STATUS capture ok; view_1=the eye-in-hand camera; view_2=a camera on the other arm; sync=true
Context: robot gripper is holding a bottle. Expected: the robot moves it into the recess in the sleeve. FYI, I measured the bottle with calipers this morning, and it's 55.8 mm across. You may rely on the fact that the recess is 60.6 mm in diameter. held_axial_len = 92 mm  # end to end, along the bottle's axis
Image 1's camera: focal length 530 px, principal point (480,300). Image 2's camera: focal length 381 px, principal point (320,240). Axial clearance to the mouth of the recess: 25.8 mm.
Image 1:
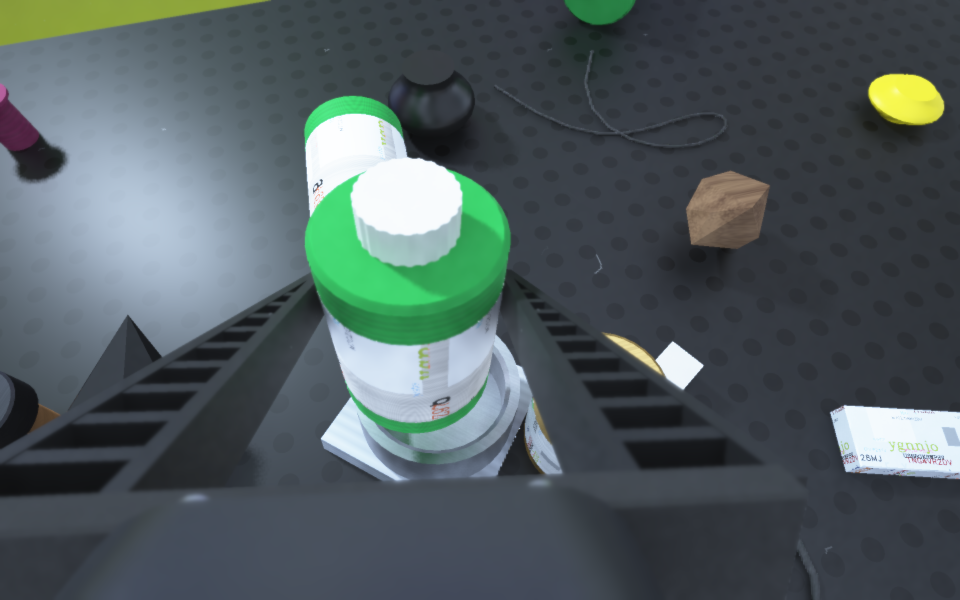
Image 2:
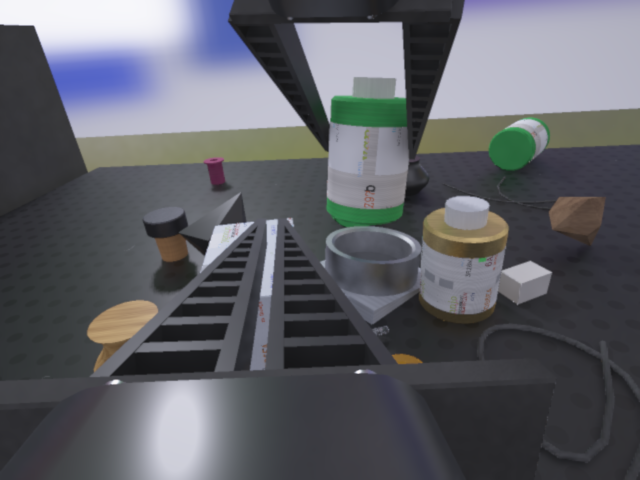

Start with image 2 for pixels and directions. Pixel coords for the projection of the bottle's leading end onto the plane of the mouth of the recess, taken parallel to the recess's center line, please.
(361,244)
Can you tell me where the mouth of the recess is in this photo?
(373,242)
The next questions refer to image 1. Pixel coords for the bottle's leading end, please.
(418,367)
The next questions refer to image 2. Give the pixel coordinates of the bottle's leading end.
(363,212)
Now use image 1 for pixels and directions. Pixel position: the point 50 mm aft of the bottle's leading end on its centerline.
(413,292)
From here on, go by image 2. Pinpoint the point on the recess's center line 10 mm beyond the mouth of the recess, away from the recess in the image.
(374,230)
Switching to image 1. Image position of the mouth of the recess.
(437,382)
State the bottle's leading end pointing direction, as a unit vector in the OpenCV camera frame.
[-0.06, 0.58, 0.81]
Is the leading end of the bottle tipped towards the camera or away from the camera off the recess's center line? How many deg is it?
0°
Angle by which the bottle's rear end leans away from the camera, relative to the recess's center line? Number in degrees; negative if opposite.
0
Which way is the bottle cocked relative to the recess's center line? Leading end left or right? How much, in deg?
0°
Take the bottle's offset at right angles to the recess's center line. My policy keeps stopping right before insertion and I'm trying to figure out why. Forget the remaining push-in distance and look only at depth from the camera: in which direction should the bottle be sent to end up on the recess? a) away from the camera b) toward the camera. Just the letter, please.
a
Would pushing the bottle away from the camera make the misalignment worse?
No
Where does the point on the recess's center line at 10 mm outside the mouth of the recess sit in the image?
(437,371)
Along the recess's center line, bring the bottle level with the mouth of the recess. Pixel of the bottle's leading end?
(419,396)
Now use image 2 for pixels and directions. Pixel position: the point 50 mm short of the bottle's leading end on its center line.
(369,144)
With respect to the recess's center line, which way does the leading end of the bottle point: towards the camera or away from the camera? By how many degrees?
0°
